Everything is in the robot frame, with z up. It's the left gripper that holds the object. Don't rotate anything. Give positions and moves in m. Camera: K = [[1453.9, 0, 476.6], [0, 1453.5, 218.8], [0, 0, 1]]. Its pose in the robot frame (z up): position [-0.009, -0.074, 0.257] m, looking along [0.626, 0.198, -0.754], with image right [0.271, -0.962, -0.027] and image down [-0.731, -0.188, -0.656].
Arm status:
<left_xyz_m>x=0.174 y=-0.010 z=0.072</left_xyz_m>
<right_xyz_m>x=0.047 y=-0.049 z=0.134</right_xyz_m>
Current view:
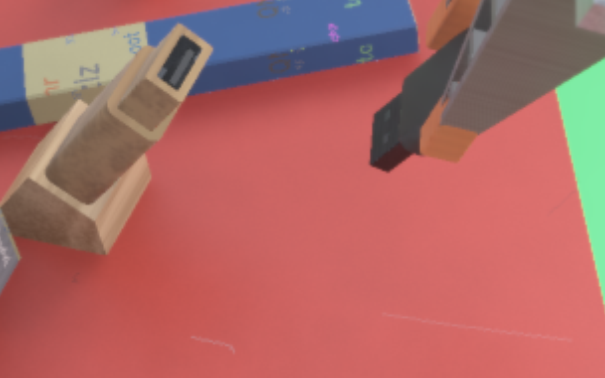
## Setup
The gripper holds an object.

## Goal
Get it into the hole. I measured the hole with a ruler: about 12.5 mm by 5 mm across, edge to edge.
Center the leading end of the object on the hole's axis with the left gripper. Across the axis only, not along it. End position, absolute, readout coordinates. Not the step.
x=0.174 y=0.020 z=0.097
